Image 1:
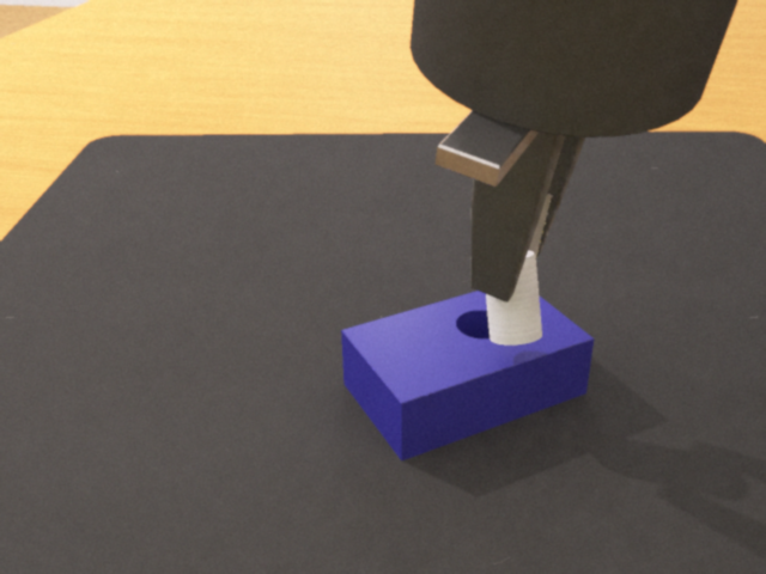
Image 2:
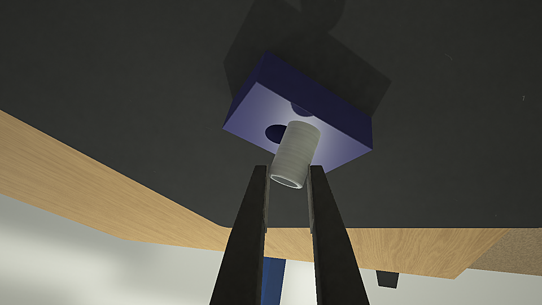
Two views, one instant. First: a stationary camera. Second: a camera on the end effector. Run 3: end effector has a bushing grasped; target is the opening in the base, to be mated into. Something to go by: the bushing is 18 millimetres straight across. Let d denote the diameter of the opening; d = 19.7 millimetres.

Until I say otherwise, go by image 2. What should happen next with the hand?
Swing the bushing's rear end 11° to the right and 16° nearer to the camera, pivoting on its tip. Move the bushing 12.5 mm to the left and 20.2 mm further from the camera. Then guide it straight in.

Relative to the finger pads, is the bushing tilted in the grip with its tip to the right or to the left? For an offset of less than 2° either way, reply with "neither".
Right
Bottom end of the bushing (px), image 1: [516, 336]
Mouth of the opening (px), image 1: [481, 324]
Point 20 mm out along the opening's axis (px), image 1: [484, 278]
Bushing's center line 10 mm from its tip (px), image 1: [513, 309]
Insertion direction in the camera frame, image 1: [0.01, 0.85, 0.52]
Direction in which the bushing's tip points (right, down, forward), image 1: [0.13, 0.97, 0.23]
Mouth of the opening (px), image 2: [280, 135]
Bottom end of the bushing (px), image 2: [304, 129]
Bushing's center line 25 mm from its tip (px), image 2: [287, 173]
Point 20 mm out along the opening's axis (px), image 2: [275, 162]
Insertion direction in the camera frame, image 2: [0.18, -0.82, 0.54]
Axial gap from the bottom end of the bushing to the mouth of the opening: 9.3 mm
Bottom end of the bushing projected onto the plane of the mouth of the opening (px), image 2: [306, 116]
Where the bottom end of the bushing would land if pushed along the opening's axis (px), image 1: [514, 358]
